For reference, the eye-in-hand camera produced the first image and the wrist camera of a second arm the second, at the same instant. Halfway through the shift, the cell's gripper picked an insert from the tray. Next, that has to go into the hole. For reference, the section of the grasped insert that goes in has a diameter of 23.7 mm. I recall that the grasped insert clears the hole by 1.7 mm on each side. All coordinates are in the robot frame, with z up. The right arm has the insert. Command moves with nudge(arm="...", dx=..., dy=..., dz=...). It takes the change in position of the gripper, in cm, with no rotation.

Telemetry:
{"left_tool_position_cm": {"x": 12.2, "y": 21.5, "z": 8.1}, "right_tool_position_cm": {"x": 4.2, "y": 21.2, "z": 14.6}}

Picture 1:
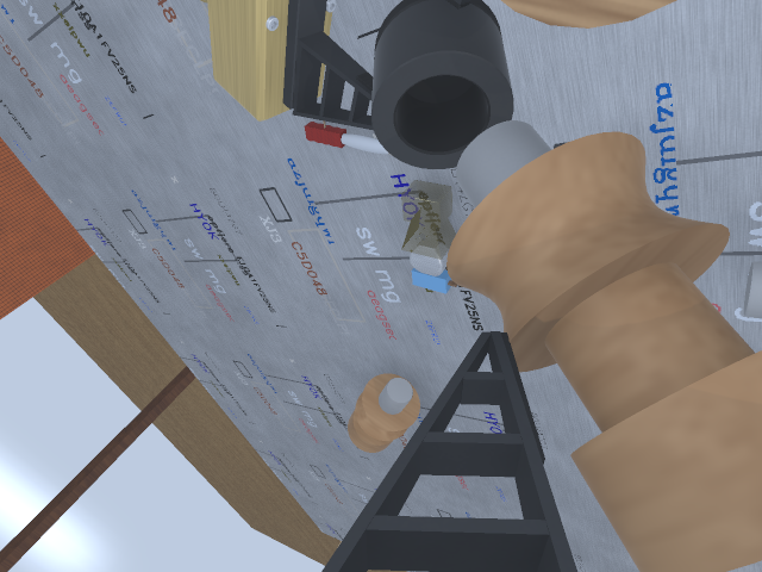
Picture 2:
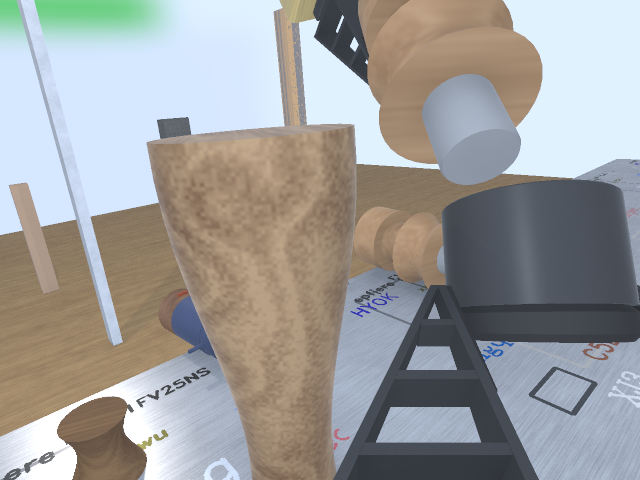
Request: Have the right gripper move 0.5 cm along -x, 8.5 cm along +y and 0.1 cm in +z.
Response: nudge(arm="right", dx=-0.5, dy=8.5, dz=0.1)
